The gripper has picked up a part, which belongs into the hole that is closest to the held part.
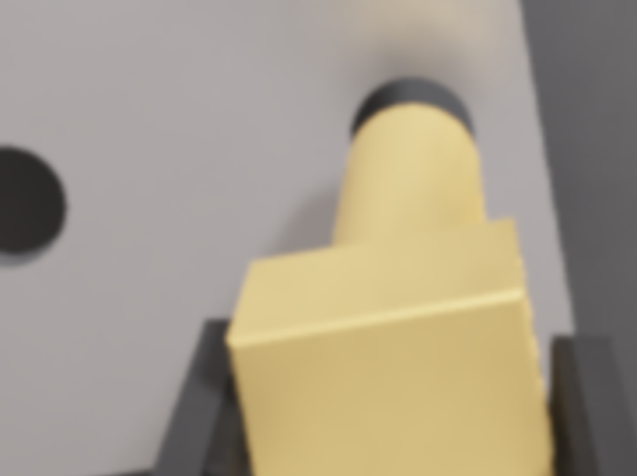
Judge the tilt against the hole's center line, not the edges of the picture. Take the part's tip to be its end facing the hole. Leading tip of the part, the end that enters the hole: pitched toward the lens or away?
Away
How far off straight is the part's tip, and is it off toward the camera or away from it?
3°, away from the camera
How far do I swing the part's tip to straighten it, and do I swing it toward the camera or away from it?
3°, toward the camera
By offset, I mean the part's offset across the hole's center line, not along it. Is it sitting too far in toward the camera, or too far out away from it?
Too far in toward the camera
